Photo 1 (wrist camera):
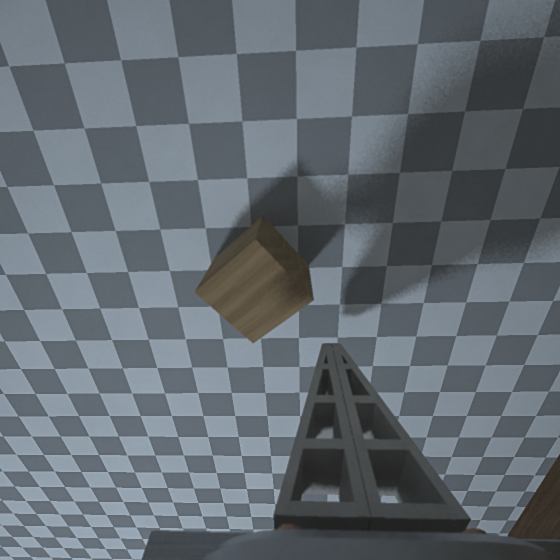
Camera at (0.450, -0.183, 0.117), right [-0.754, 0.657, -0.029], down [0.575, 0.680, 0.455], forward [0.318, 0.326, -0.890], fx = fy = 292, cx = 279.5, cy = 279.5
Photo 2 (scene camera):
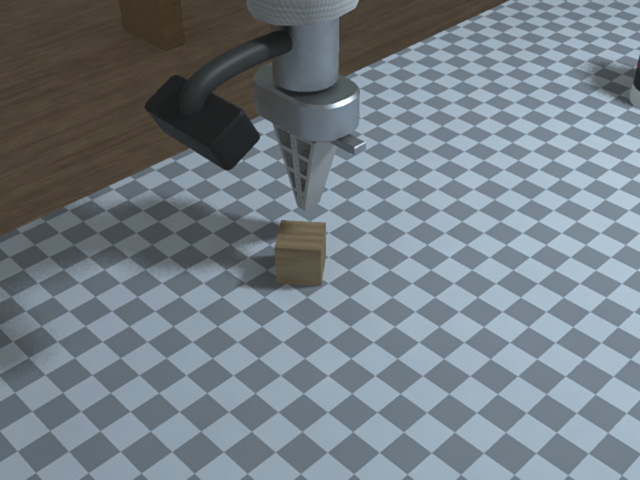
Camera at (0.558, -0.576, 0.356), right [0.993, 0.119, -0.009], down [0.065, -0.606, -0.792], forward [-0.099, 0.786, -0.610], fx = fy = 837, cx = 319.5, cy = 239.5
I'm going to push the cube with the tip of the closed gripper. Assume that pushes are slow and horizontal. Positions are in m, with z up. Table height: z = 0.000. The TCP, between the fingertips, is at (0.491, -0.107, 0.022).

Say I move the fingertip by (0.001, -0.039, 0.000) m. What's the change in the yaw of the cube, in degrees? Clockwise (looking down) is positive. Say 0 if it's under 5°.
0

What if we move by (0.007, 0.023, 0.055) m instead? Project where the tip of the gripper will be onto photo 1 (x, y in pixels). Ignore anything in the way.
(382, 550)

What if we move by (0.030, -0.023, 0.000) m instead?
(242, 359)
